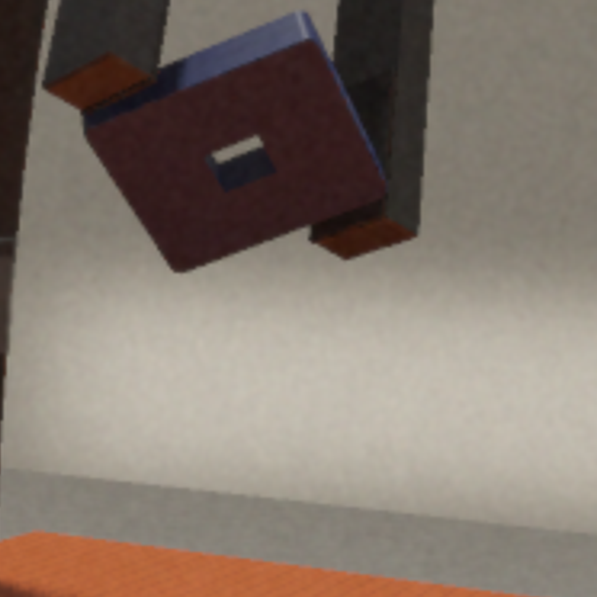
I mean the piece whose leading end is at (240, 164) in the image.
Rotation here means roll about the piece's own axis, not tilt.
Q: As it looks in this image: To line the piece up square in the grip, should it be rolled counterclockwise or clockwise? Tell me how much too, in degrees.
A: Counterclockwise, 25°
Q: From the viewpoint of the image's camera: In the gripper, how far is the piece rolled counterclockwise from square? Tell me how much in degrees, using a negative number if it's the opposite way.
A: -25
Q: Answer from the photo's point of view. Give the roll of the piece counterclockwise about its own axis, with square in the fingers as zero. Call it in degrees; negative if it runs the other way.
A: -25
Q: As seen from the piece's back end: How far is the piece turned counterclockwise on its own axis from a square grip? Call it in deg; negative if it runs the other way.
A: 25
